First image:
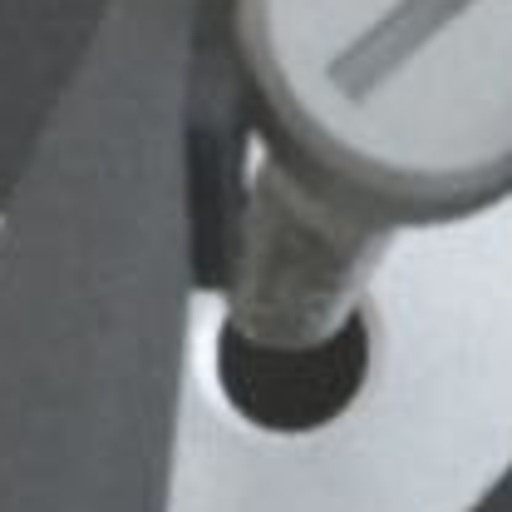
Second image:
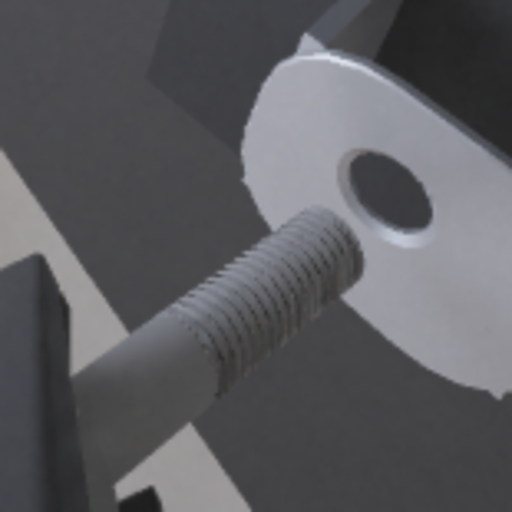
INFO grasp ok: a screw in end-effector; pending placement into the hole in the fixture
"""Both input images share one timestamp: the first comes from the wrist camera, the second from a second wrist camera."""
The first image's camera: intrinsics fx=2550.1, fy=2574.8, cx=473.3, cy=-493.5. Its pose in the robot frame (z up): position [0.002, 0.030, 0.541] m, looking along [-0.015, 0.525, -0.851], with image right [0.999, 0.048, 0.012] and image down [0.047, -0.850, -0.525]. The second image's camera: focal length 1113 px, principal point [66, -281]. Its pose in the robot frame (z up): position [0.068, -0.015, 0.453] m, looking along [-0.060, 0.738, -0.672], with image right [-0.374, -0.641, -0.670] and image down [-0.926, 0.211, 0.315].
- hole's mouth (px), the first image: [291, 348]
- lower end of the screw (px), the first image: [286, 279]
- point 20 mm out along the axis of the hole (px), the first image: [276, 273]
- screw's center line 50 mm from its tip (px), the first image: [418, 26]
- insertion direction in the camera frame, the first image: [-0.01, 0.52, 0.85]
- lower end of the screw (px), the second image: [331, 245]
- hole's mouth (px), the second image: [386, 197]
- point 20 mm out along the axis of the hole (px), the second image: [301, 304]
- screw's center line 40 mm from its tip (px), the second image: [92, 429]
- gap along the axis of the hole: 9.8 mm
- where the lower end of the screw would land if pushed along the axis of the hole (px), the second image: [370, 196]
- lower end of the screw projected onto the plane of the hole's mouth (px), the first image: [292, 315]
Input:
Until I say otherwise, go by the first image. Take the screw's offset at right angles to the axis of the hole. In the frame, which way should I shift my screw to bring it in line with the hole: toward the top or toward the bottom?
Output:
bottom
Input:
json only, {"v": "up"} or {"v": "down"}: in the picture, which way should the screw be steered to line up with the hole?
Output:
{"v": "down"}
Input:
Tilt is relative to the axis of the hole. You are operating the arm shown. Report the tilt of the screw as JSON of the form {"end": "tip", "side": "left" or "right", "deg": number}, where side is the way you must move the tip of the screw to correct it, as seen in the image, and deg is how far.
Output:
{"end": "tip", "side": "right", "deg": 11}
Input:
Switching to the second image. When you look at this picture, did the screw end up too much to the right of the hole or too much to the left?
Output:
left
